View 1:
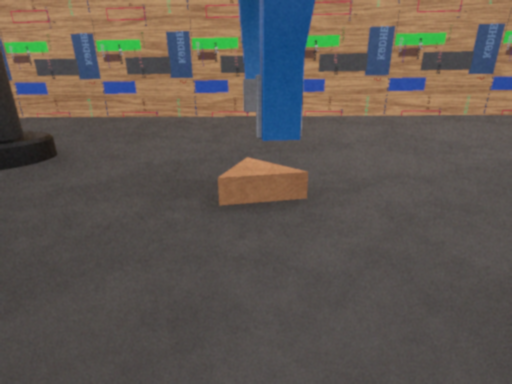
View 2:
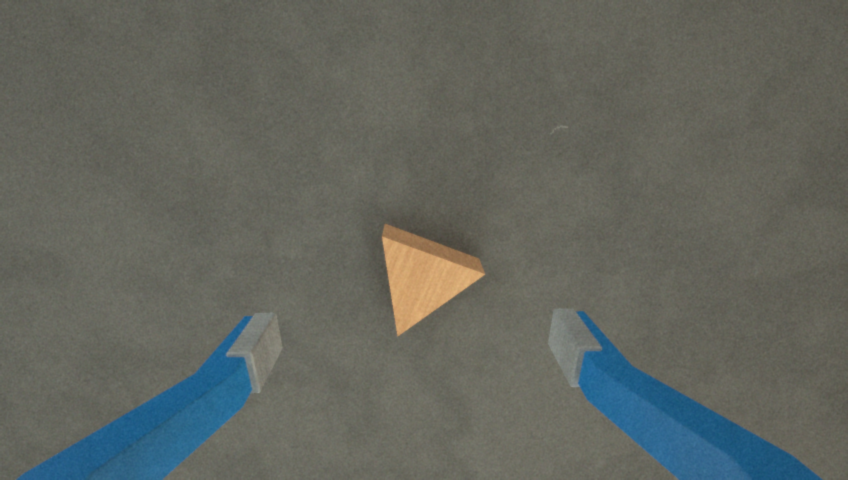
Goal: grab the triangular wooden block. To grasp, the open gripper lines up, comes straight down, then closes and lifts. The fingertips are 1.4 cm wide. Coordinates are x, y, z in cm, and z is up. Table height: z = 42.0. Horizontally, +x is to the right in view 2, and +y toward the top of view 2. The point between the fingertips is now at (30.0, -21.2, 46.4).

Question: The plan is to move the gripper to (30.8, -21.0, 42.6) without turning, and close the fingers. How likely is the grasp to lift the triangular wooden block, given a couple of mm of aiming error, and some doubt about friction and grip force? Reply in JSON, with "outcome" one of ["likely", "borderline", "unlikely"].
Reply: {"outcome": "borderline"}
